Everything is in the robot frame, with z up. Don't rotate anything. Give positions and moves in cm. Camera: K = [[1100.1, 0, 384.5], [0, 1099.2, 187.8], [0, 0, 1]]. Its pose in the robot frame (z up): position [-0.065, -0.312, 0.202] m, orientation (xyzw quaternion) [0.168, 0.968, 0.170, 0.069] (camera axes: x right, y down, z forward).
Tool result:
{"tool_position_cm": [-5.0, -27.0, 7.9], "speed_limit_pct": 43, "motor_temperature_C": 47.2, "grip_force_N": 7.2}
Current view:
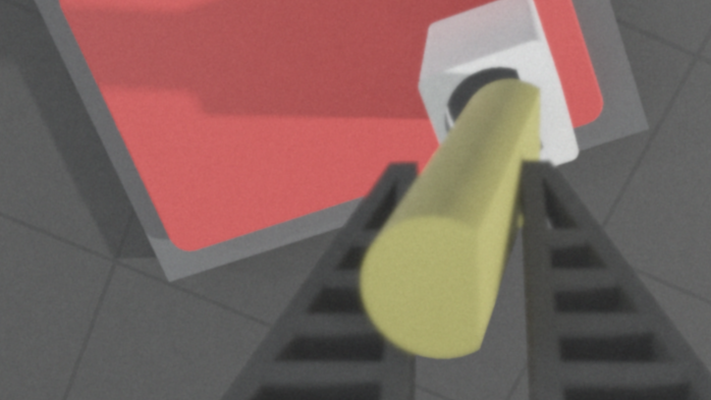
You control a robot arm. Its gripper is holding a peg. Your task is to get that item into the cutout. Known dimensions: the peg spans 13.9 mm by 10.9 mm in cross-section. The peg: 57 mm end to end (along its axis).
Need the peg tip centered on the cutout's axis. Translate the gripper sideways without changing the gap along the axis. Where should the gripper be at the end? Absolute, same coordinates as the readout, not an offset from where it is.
[-4.9, -27.1, 7.9]
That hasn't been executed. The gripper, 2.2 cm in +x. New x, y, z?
[-2.8, -27.0, 7.9]
